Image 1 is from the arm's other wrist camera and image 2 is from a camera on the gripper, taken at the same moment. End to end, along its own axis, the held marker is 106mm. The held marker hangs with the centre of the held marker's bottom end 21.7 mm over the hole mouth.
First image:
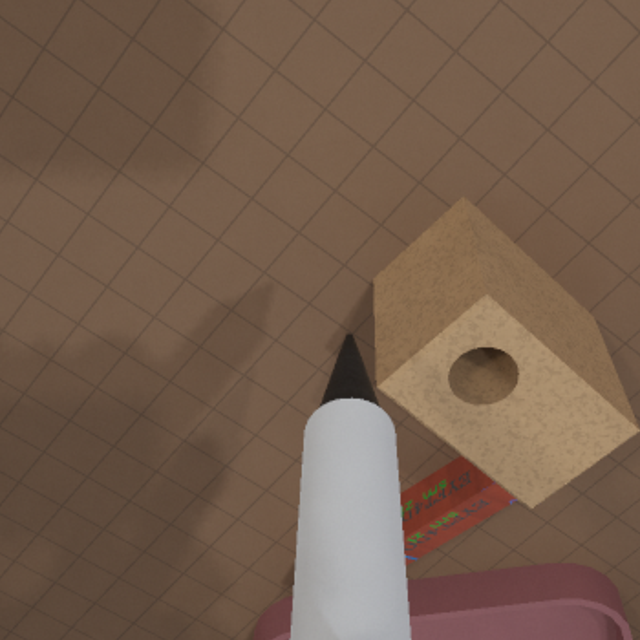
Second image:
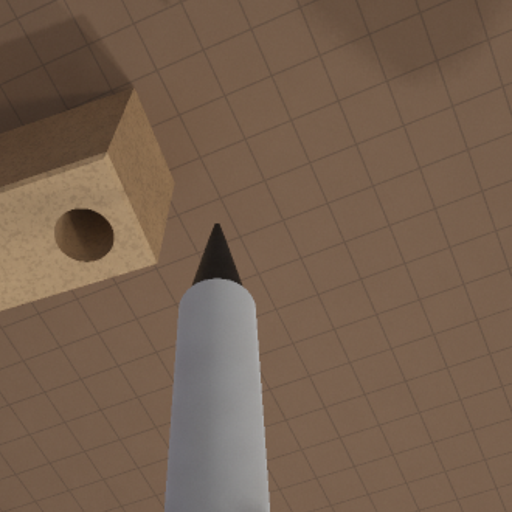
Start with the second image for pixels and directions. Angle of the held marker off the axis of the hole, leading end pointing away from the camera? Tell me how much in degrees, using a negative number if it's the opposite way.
-1.1
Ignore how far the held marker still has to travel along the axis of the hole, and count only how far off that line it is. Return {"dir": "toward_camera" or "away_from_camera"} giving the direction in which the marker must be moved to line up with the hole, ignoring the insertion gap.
{"dir": "away_from_camera"}
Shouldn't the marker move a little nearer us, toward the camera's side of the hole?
No
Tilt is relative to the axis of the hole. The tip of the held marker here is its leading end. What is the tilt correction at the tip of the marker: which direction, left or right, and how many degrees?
Right, 2.7°
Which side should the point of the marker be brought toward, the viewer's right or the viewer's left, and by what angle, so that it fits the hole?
The viewer's right, 2.7°
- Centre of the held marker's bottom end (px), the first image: x=349, y=336
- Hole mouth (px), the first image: x=483, y=376
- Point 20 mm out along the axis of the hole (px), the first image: x=495, y=436
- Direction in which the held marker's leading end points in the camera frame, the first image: [0.00, -0.48, 0.88]
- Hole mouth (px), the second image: x=84, y=235
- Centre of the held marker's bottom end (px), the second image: x=217, y=226
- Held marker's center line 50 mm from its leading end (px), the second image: x=217, y=383
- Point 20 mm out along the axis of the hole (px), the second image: x=67, y=278
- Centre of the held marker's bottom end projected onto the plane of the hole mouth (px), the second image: x=221, y=183
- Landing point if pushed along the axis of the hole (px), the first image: x=350, y=278
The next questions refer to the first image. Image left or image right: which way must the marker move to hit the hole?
Image right
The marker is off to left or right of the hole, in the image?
Left
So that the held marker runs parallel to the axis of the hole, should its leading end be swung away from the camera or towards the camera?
Towards
